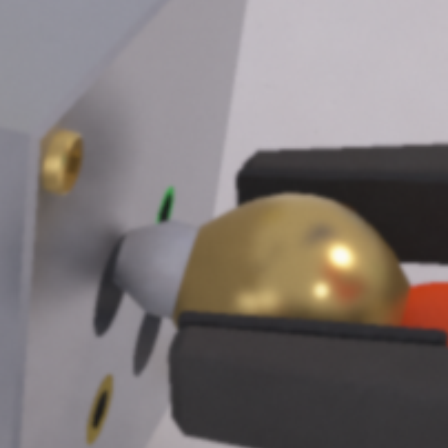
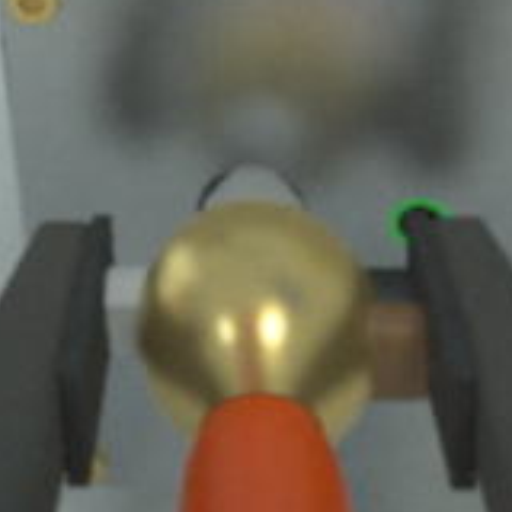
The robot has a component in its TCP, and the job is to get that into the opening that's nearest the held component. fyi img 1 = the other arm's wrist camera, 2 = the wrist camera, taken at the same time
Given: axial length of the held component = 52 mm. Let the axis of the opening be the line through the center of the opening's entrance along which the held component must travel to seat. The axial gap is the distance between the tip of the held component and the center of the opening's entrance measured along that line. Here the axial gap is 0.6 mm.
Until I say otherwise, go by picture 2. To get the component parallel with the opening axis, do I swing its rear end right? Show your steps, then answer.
Leading end at (252, 186)
30 mm back along its center line: (260, 398)
If it were straight, that would be at (229, 377)
The difference has a component of 32.9 px right
At about 9.93 px/mm, that's 32.9 / 9.93 = 3.3 mm
Its rear end leans asin(3.3 / 30) = 6° that way, so its leading end points left
So: No
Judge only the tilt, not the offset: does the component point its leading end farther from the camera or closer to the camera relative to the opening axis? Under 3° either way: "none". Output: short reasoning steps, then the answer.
Leading end at (252, 186)
30 mm back along its center line: (260, 398)
If it were straight, that would be at (229, 377)
The difference has a component of 17.7 px farther from the camera
At about 7.45 px/mm, that's 17.7 / 7.45 = 2.4 mm
Its rear end leans asin(2.4 / 30) = 5° that way, so its leading end points closer to the camera
So: Closer
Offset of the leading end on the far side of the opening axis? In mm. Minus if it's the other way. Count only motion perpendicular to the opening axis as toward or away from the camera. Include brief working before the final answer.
Picture 2: leading end at (252, 186), opening at (252, 214)
Picture 1: leading end at (121, 255), opening at (113, 286)
Let g be the gap along the axis, d the offset away from picture 2's camera, and s the offset to the right in picture 2
s ≈ -0.3 mm
In picture 2 it looks -3.3 mm out along the axis: 0.64 g + 0.77 d = -3.3
In picture 1 it looks 0.0 mm out along the axis: 0.97 g + 0.11 d + 0.22 s = 0.0
Solving: g = 0.6 mm, d = -4.8 mm
So: -4.8
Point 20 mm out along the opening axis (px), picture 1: (264, 326)
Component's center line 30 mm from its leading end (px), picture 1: (358, 321)
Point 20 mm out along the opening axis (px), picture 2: (238, 334)
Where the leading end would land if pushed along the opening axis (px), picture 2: (252, 183)
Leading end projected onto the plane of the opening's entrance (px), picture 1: (117, 254)
